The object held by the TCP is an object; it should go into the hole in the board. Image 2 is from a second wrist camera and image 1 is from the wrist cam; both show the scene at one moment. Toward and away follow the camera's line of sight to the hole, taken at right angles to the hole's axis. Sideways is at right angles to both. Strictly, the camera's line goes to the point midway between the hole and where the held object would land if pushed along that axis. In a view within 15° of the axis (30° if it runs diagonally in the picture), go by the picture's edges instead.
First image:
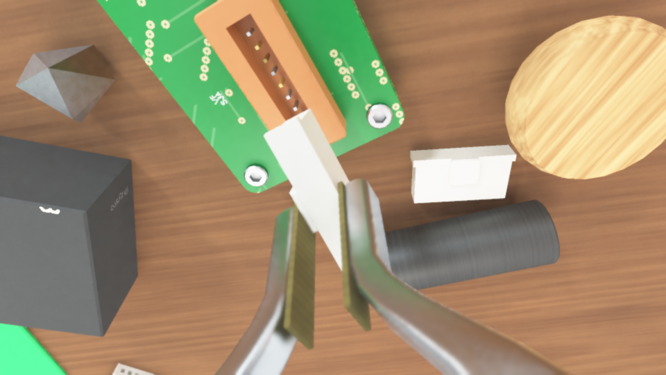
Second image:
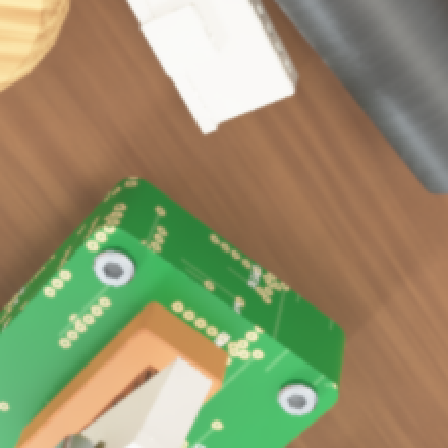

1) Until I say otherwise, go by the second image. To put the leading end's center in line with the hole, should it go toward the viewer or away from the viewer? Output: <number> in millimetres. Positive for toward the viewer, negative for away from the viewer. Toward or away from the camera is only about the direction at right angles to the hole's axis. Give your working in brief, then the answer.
The second image: leading end at (142, 408), hole at (112, 425)
The first image: leading end at (330, 175), hole at (276, 82)
Let g be the gap along the axis, d the offset away from the second image's camera, and s the offset to the right in the second image
s ≈ 3.3 mm
In the second image it looks -3.4 mm out along the axis: 0.69 g + 0.72 d - 0.01 s = -3.4
In the first image it looks 16.3 mm across the axis (right is positive): -0.96 d - 0.29 s = 16.3
Solving: g = 13.9 mm, d = -18.0 mm
Final answer: -18.0
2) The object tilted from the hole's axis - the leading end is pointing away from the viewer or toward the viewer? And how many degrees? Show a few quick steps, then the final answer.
If it were straight, the object would be seen about 43° from end-on
It's seen about 55° from end-on
Its tail end leans 55 - 43 = 12° away from the viewer, so its leading end points toward the viewer
Final answer: 12 degrees toward
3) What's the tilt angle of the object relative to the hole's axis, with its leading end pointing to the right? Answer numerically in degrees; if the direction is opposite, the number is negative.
7
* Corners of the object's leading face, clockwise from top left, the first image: (285, 121), (310, 108), (372, 225), (349, 235)
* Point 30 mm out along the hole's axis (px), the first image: (250, 149)
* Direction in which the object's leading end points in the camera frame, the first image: [0.07, -0.33, 0.94]
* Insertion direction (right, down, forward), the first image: [0.00, -0.54, 0.84]
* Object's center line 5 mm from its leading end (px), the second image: (127, 436)
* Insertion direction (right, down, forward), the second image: [0.06, -0.52, 0.85]
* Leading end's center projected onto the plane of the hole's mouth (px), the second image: (164, 345)
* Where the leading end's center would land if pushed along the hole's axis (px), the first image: (331, 143)
